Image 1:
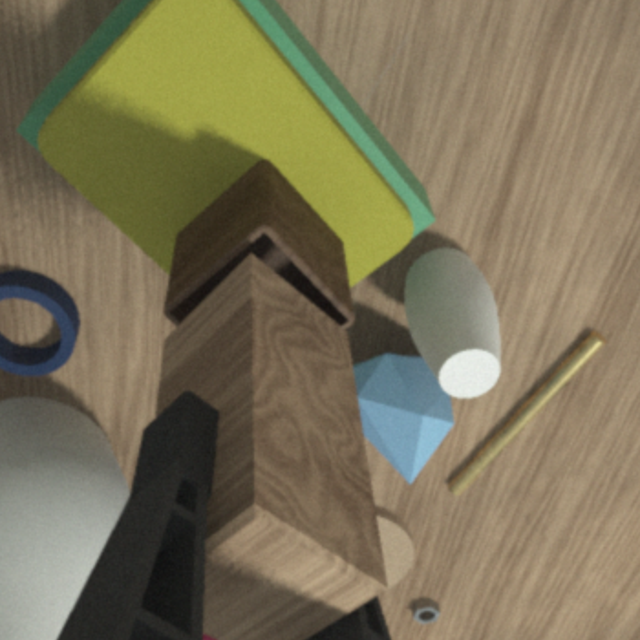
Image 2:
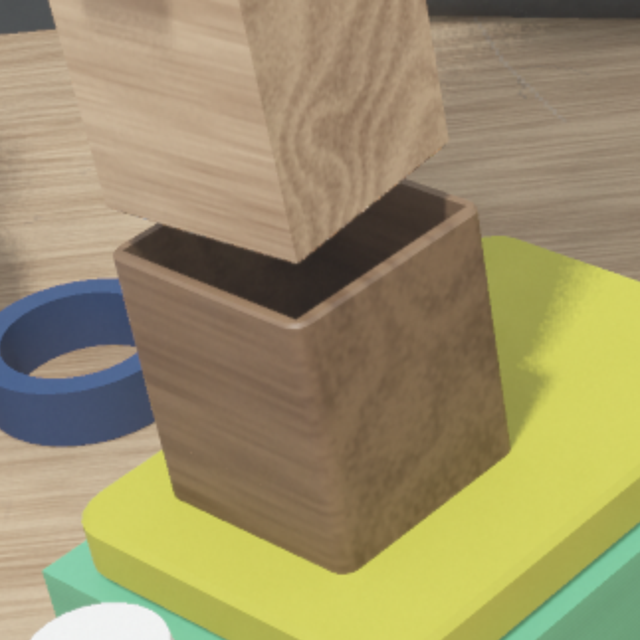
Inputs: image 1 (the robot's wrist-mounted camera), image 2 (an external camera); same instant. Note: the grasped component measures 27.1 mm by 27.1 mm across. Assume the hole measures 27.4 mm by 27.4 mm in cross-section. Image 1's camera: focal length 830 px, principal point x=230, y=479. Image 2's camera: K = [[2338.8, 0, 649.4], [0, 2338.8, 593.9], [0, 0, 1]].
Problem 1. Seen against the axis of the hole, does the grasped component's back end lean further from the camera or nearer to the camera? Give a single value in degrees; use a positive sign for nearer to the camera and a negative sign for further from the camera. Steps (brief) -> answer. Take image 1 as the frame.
If it were straight, the grasped component would be seen about 33° from end-on
It's seen about 34° from end-on
Its back end leans 34 - 33 = 1° further from the camera, so its tip points nearer to the camera
=> -1
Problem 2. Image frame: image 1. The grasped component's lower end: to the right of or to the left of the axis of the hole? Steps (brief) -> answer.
Tip at x=255, y=332, hole at x=258, y=316
Gap along the axis ≈ 5.4 mm
Pushed straight in, it lands at x=255, y=318
Its miss has a component of 3.4 px to the left
Scale that way ≈ 4.66 px/mm
Offset = 3.4 / 4.66 = 0.7 mm
=> Left
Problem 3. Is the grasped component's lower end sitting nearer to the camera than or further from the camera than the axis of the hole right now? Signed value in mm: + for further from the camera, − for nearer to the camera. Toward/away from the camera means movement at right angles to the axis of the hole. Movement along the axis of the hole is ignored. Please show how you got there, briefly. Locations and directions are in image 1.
Image 1: tip at x=255, y=332, hole at x=258, y=316
Image 2: tip at x=281, y=183, hole at x=295, y=228
Let g be the gap along the axis, d the offset away from image 1's camera, and s the offset to the right in image 1
s ≈ -0.7 mm
In image 1 it looks 3.4 mm out along the axis: 0.53 g + 0.85 d = 3.4
In image 2 it looks 5.1 mm out along the axis: 0.87 g + 0.02 d - 0.49 s = 5.1
Solving: g = 5.5 mm, d = 0.6 mm
=> 0.6
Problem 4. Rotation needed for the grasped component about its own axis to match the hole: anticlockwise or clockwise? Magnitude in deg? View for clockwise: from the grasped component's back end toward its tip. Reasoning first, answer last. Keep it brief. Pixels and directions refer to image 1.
Across its tip, its midline runs from x=210, y=298 to x=297, y=364
Matched to the hole, that would run from x=214, y=295 to x=293, y=367
So it's rolled about 5° anticlockwise
=> 5° clockwise
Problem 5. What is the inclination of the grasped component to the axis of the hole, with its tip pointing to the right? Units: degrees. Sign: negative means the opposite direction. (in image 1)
-1
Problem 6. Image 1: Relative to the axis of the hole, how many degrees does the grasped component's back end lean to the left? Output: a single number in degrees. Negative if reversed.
-1
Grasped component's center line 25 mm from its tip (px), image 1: x=256, y=408
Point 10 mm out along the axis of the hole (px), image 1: x=258, y=342
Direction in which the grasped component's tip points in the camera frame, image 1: [0.01, -0.69, 0.72]
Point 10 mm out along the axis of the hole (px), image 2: x=279, y=148
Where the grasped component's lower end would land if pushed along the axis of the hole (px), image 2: x=289, y=225
